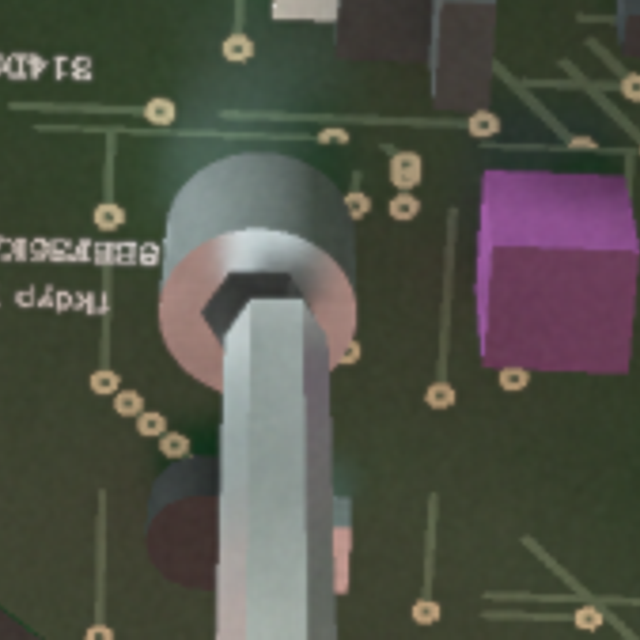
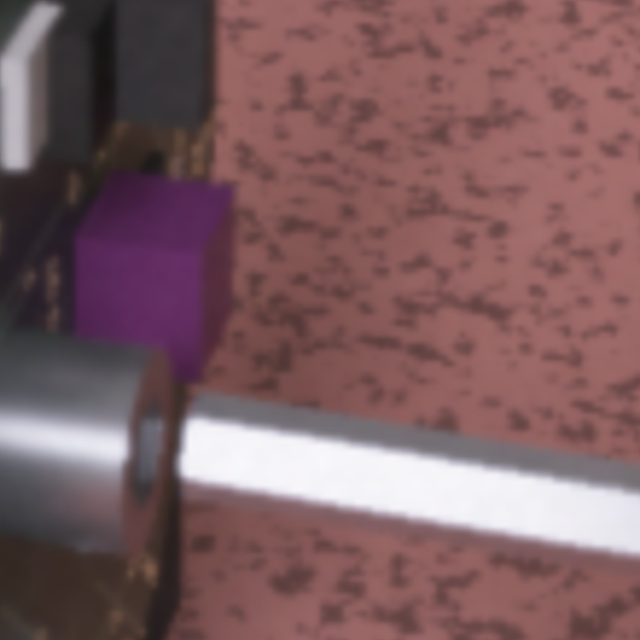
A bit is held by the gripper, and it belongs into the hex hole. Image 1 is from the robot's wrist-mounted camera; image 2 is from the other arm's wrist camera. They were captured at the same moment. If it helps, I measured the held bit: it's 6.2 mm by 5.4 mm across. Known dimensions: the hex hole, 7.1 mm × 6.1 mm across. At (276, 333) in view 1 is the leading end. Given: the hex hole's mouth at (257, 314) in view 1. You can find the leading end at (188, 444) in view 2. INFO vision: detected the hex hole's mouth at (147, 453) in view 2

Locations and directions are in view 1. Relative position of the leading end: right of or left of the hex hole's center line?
Right
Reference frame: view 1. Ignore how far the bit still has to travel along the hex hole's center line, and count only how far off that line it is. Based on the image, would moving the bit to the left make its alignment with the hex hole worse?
No
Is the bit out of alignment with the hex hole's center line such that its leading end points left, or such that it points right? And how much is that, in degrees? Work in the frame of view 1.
Left, 1°
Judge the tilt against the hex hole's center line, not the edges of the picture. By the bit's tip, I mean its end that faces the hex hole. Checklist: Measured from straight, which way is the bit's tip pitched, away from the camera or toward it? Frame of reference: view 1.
The tip is pitched 2° toward the camera.
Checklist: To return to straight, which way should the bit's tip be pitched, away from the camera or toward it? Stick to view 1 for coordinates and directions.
The tip should be pitched 2° away from the camera.
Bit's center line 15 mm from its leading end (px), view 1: (276, 506)
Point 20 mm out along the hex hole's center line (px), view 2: (477, 503)
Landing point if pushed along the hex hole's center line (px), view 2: (152, 439)
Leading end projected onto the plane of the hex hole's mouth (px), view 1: (277, 311)
